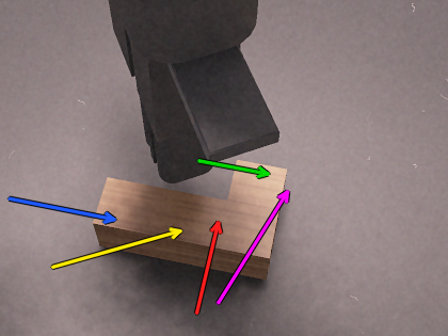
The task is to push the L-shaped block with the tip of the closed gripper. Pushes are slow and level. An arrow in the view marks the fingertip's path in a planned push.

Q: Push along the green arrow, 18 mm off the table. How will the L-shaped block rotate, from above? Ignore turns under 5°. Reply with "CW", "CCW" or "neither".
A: CW

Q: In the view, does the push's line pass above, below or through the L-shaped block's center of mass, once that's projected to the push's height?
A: Above it

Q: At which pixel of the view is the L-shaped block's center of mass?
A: (202, 222)

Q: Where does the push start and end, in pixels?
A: From (199, 160) to (267, 173)
